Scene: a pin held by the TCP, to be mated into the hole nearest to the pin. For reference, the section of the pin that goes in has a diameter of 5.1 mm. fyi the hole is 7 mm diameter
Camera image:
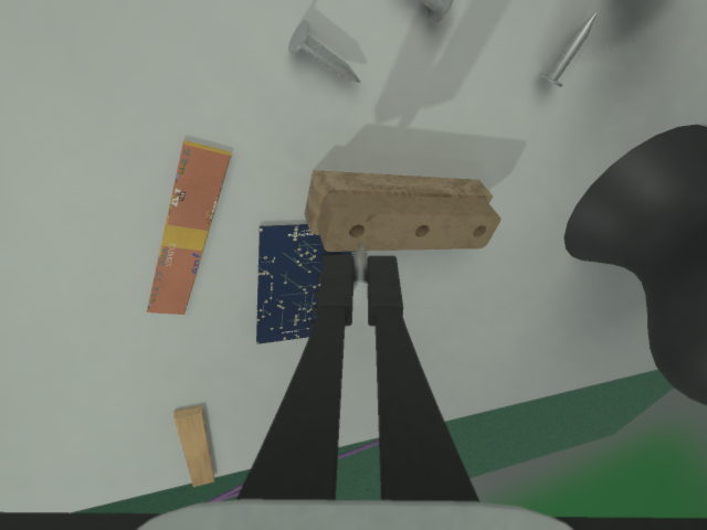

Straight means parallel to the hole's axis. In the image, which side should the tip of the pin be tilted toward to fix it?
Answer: Left
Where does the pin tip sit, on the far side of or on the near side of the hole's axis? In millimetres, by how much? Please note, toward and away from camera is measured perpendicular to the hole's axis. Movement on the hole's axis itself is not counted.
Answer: 0 mm
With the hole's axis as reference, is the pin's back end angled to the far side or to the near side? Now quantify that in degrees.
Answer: 6° to the near side
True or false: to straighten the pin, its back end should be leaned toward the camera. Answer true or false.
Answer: false
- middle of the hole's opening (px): x=356, y=231
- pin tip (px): x=360, y=241
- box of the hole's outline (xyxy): [349, 224, 364, 237]
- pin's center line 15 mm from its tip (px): x=360, y=267
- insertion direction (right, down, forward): [-0.30, -0.69, 0.67]
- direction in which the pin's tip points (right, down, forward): [0.01, -0.71, 0.71]
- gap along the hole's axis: 7 mm
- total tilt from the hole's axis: 18°
